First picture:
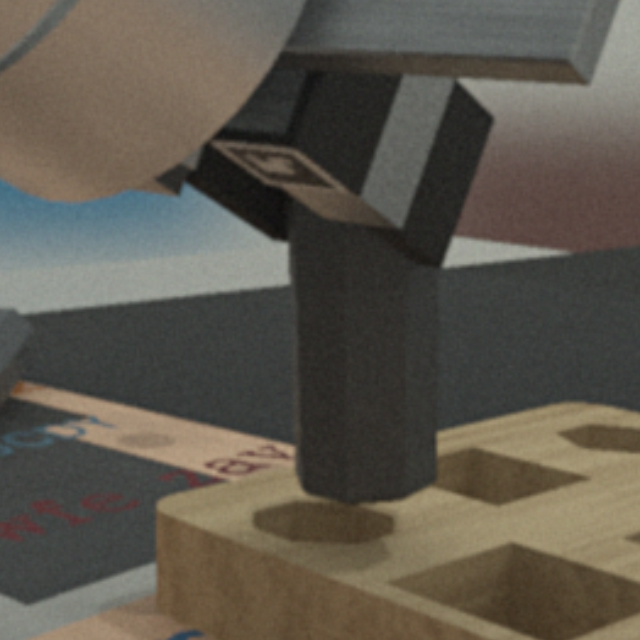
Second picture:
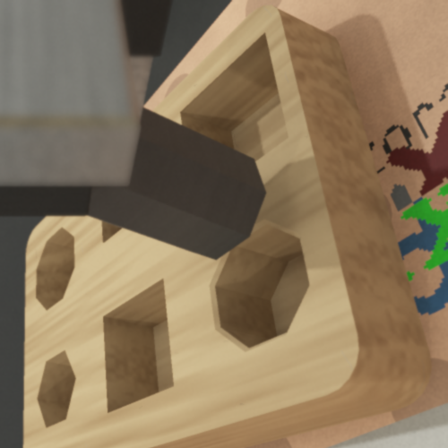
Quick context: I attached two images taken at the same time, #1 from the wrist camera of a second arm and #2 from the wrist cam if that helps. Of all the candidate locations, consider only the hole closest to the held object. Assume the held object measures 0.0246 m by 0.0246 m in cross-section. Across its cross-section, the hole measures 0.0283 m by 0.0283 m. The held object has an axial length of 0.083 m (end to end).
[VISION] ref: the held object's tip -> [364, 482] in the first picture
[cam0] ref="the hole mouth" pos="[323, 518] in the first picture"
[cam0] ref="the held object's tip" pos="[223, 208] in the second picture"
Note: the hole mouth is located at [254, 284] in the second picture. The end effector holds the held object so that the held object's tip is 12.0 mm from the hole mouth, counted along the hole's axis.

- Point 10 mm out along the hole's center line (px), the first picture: [325, 469]
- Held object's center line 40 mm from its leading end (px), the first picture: [362, 267]
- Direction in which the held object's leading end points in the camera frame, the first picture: [0.08, 0.93, 0.36]
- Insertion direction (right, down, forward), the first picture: [0.01, 0.95, 0.31]
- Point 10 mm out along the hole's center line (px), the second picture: [222, 276]
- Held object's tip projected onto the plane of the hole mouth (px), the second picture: [261, 220]
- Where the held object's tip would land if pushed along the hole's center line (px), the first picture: [361, 543]

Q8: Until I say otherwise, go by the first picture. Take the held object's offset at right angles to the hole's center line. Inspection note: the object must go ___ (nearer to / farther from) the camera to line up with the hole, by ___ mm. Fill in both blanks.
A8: Farther from, 14.4 mm

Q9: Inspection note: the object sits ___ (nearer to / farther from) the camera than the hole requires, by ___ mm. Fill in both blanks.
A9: Nearer to, 14.4 mm

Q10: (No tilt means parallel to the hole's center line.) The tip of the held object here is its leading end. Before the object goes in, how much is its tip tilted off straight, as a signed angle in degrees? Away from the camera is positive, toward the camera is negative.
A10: +4°

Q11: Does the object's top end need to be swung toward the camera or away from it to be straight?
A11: The top end needs to be swung away from the camera.

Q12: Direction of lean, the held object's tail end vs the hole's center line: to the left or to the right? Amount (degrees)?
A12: Left, 4°

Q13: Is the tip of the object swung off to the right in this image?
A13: Yes.

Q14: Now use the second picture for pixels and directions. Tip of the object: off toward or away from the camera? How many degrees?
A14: Away, 4°

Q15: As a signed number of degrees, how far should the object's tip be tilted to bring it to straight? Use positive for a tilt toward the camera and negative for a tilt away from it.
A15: +4°

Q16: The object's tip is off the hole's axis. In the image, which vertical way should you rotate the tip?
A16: Up

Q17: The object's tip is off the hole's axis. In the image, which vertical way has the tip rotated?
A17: Down
